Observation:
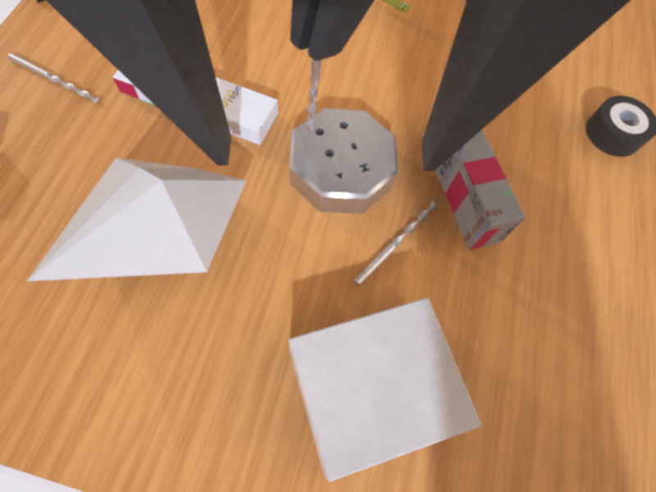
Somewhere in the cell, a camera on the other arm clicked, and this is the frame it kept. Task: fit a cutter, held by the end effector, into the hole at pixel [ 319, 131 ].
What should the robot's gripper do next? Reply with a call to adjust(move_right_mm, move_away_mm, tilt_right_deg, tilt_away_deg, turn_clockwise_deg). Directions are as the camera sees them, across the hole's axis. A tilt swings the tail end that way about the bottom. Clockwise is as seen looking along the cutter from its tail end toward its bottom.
adjust(5.2, 6.0, -2, 1, 0)
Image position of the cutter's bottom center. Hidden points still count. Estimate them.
[309, 129]
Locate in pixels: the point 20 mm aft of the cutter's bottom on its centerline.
[312, 100]
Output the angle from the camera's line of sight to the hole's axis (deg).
38 deg
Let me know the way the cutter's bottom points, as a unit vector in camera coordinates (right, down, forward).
[-0.10, 0.39, 0.92]
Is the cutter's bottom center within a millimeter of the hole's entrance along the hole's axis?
No
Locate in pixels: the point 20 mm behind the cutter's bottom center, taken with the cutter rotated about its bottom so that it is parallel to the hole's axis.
[310, 100]
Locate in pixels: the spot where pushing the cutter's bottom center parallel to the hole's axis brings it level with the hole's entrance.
[308, 140]
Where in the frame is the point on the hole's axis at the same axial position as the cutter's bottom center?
[320, 119]
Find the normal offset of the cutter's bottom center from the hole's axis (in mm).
8.0 mm
